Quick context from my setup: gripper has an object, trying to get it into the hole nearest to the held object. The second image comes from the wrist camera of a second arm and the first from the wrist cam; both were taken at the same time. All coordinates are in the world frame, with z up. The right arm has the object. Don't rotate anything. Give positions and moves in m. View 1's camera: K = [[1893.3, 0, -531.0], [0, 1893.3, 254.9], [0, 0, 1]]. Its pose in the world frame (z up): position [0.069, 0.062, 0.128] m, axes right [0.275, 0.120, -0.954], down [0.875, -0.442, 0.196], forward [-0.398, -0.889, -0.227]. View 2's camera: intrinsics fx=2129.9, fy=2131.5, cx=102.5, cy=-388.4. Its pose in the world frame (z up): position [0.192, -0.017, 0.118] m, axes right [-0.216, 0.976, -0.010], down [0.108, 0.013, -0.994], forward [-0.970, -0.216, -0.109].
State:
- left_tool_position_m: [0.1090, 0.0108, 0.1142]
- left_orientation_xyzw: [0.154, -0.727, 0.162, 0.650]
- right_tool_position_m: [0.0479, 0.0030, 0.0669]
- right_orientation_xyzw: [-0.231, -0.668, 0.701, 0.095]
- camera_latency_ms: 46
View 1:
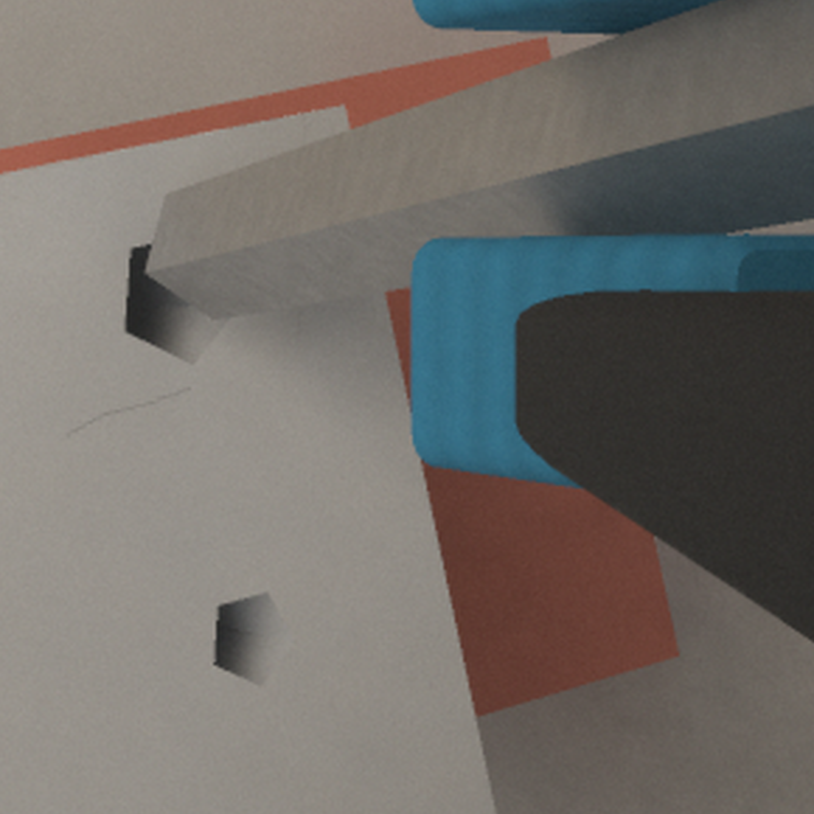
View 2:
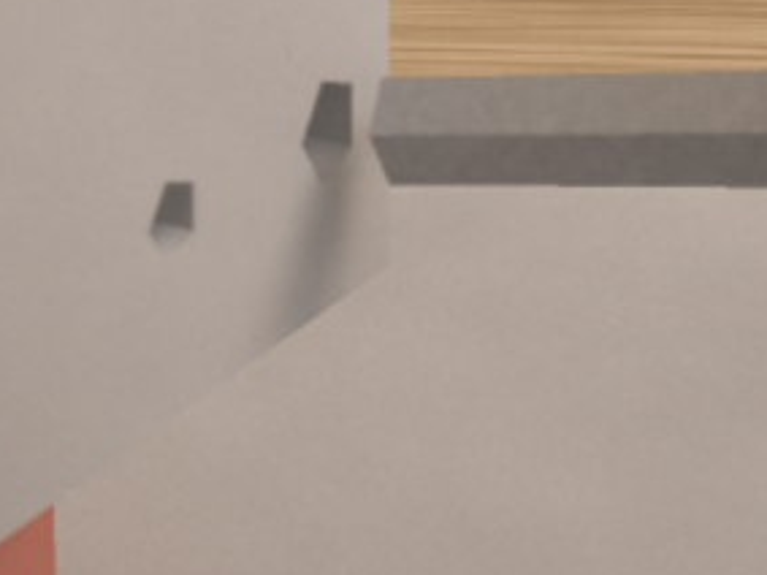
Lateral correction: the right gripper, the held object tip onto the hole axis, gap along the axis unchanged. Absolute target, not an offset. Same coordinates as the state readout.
[0.0503, 0.0020, 0.0670]
